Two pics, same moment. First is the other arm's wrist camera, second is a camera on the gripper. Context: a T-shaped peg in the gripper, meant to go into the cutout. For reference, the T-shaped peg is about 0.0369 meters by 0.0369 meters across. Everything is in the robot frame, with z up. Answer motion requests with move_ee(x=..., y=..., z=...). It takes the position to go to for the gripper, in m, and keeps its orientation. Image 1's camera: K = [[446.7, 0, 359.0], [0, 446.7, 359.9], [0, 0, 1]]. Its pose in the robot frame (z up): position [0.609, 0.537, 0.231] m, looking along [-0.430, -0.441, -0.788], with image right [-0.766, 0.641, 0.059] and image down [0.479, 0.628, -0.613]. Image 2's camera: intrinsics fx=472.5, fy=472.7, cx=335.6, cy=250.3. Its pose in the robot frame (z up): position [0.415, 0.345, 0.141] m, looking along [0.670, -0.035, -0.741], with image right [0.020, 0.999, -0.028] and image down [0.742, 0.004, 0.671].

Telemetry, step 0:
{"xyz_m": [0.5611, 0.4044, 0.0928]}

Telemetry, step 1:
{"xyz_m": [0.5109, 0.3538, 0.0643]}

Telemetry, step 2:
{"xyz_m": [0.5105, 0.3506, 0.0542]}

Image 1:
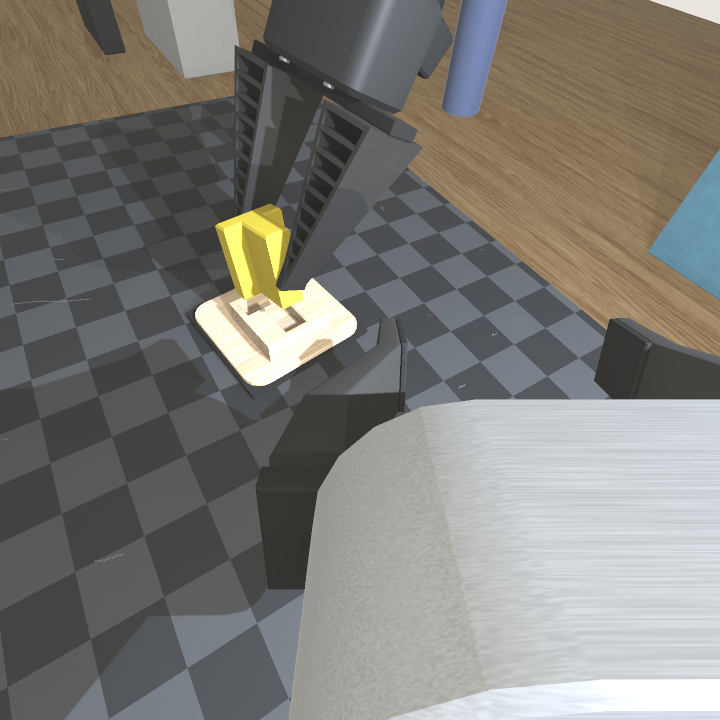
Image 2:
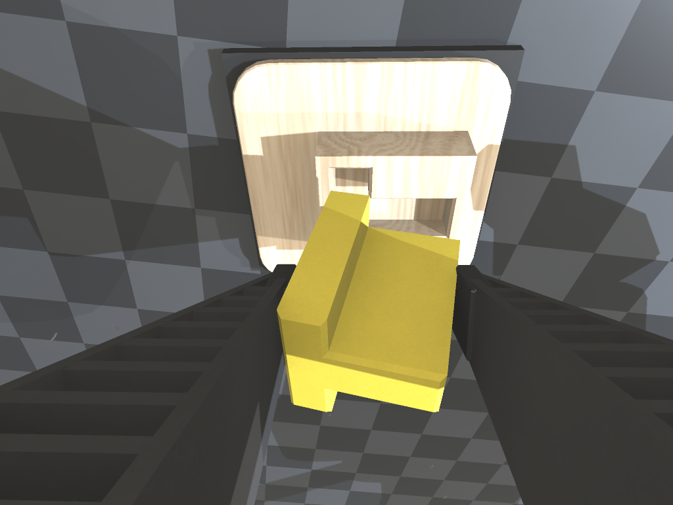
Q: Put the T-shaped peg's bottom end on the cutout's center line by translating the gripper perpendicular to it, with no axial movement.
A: move_ee(x=0.5104, y=0.3507, z=0.0542)
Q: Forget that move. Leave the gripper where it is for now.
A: move_ee(x=0.5105, y=0.3506, z=0.0542)
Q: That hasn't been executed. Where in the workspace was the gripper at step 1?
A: [0.5109, 0.3538, 0.0643]
